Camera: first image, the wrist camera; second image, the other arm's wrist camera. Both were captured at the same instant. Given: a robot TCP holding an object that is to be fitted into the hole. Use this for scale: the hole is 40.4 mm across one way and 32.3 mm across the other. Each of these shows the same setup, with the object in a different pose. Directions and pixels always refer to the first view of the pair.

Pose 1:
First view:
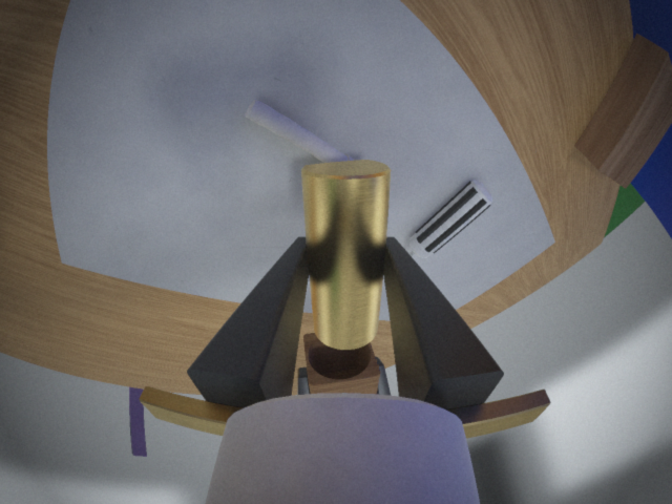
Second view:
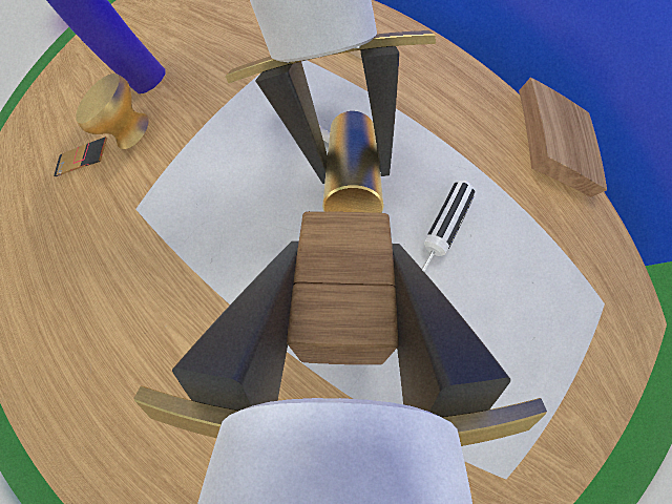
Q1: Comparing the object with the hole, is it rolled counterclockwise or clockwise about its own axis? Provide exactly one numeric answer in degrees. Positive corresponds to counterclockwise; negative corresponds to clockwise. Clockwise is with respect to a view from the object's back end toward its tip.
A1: 13
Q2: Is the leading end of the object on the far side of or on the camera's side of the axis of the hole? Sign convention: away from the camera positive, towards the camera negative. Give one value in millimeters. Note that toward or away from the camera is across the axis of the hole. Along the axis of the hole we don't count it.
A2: 2.3
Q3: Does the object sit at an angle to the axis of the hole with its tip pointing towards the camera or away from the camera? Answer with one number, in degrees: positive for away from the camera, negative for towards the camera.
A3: 0
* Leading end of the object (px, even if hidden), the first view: (345, 326)
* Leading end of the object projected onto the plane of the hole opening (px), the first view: (345, 350)

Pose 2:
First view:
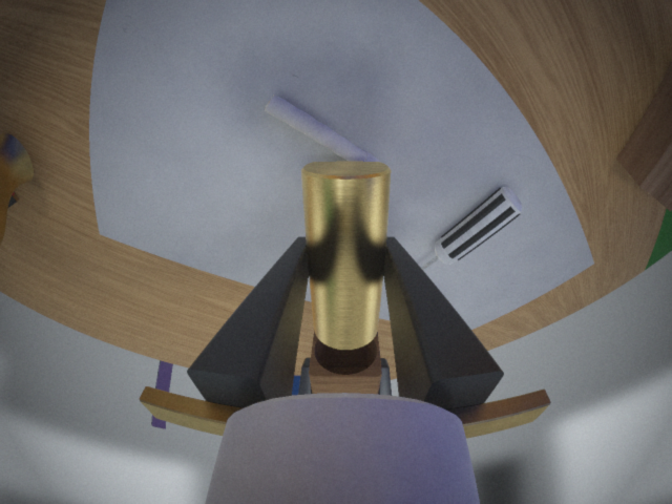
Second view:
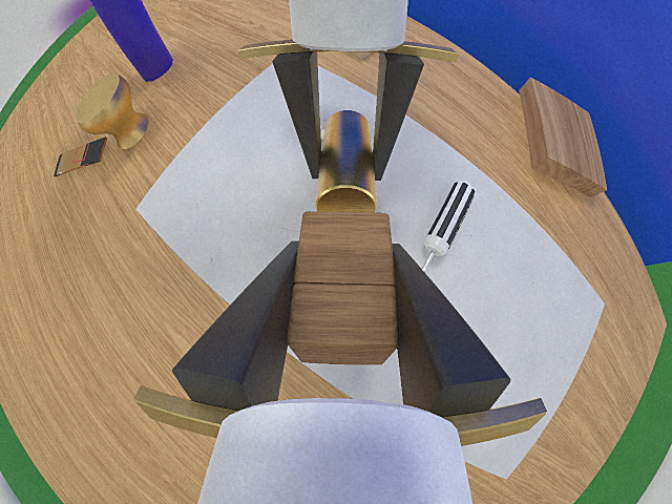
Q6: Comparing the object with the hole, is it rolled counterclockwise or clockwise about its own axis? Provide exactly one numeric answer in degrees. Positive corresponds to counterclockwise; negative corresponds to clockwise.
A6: 0
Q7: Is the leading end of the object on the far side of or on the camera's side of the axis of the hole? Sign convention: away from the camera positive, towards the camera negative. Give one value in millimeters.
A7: 0.0
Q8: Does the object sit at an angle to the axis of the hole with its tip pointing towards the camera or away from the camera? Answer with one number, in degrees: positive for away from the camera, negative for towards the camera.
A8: 0
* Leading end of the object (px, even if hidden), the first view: (345, 326)
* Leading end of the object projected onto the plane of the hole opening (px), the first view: (345, 349)

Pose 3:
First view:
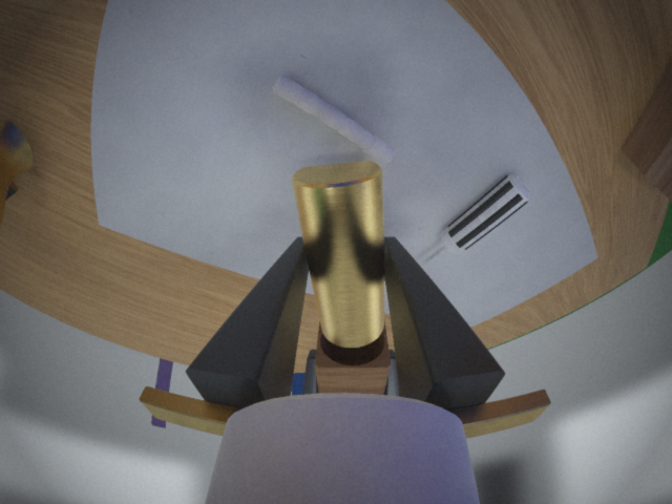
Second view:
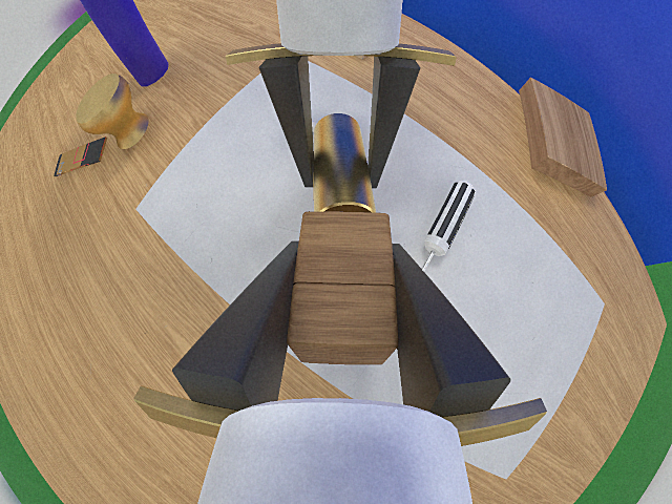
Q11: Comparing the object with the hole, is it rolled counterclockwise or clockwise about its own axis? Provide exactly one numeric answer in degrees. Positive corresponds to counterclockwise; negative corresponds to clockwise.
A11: 0
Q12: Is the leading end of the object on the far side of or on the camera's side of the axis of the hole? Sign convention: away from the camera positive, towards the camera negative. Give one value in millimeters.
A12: 2.5
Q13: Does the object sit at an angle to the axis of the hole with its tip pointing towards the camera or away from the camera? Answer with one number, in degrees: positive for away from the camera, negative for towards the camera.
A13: 4
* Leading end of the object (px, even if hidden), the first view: (352, 323)
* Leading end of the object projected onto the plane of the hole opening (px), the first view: (352, 336)
